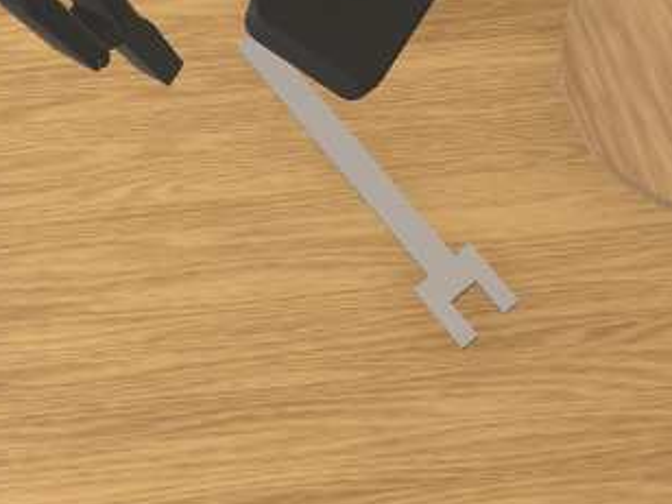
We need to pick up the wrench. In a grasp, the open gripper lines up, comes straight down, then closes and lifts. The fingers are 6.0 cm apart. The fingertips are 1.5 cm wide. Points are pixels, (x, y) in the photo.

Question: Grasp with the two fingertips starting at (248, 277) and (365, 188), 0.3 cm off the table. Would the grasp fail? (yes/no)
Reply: yes
